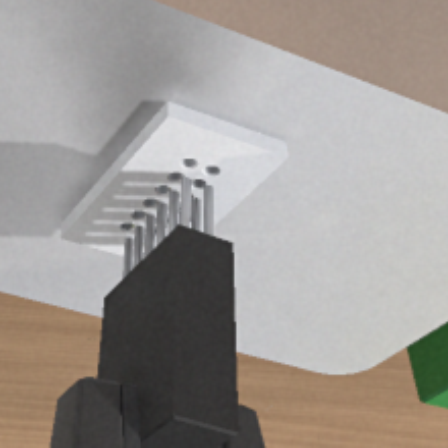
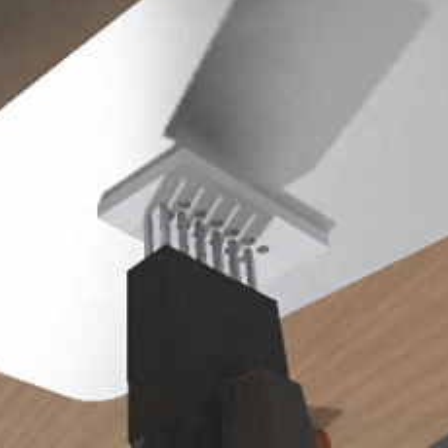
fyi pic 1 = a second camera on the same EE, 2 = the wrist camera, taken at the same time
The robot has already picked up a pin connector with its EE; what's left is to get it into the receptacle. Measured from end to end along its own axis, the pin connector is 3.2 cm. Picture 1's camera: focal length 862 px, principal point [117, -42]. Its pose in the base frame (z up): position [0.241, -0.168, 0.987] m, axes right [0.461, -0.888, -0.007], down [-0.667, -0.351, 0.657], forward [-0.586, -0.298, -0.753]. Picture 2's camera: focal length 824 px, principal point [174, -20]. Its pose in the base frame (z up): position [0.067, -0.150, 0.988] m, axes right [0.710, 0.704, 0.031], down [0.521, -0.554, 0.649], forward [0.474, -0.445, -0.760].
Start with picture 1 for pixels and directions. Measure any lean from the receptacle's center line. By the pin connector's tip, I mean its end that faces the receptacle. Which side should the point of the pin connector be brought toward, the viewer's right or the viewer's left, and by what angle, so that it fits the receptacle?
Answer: The viewer's left, 4°
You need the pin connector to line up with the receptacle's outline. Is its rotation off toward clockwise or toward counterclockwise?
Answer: It's off toward counterclockwise.
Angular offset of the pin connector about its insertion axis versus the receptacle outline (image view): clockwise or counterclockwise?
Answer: counterclockwise
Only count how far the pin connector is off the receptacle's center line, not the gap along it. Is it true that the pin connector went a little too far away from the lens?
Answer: Yes
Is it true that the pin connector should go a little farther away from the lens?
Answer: No
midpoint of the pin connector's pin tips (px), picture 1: [167, 214]
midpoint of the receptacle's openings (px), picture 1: [168, 200]
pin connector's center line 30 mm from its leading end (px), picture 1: [159, 442]
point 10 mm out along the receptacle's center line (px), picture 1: [170, 266]
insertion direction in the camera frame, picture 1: [0.01, -0.66, 0.75]
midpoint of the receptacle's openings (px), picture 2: [216, 233]
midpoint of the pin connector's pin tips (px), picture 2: [199, 234]
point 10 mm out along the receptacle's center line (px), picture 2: [221, 295]
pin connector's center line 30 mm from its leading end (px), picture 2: [217, 443]
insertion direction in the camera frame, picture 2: [-0.03, -0.65, 0.76]
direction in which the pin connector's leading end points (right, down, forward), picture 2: [-0.05, -0.60, 0.80]
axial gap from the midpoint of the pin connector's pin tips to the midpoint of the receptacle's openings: 0.5 mm
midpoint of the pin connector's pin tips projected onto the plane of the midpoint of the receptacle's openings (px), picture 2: [198, 231]
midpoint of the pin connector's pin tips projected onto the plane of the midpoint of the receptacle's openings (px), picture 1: [167, 211]
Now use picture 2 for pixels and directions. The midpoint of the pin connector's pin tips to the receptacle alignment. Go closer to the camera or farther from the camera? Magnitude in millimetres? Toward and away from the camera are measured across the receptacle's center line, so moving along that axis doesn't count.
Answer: farther, 1.0 mm
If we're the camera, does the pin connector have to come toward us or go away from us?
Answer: away from us
